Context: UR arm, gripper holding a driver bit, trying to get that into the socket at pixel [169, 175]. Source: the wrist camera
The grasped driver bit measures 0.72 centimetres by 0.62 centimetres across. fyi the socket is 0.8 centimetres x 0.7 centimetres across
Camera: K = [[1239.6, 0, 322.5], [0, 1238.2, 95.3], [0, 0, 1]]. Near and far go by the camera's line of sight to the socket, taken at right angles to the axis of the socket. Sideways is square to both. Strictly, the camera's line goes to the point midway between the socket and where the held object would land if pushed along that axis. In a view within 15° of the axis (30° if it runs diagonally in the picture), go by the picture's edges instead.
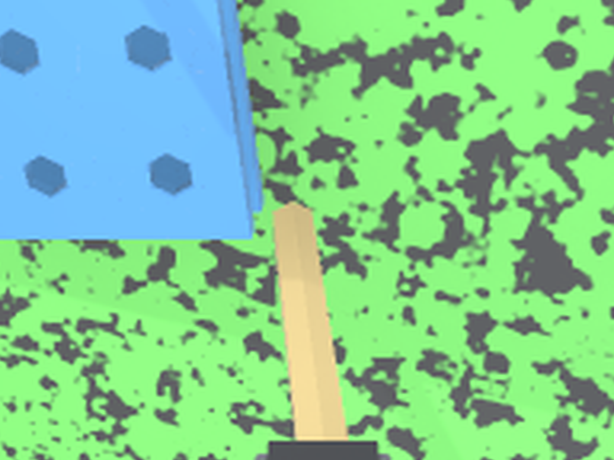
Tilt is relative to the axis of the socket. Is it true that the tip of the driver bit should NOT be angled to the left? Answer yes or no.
yes
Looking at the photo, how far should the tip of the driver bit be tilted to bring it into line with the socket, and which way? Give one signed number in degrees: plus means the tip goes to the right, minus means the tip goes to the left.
13.4°
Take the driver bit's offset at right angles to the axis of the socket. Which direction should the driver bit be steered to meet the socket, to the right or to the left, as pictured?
It should be steered to the left.
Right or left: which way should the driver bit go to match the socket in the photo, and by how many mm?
Left, 21 mm
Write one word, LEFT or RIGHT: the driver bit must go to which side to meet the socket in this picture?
LEFT
